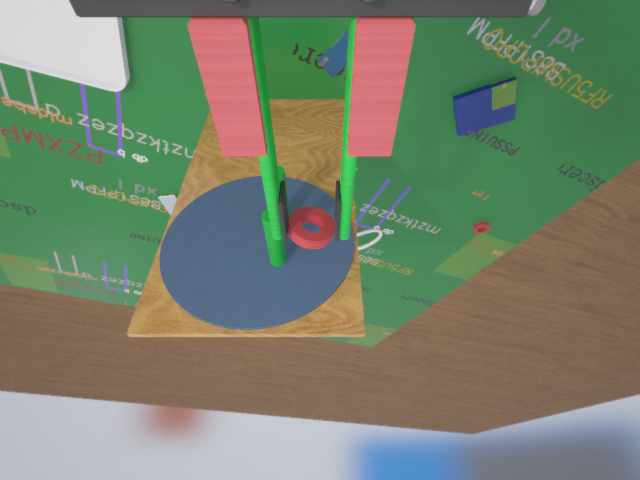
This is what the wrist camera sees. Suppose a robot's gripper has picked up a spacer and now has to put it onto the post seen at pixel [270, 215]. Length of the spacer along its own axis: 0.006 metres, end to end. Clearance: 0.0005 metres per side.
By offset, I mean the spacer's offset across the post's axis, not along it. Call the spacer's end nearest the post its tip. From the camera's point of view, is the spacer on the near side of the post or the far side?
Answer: The near side.

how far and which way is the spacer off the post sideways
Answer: 19.9 mm right

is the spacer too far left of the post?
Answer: no

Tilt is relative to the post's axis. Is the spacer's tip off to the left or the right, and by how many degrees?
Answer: The left, 11°
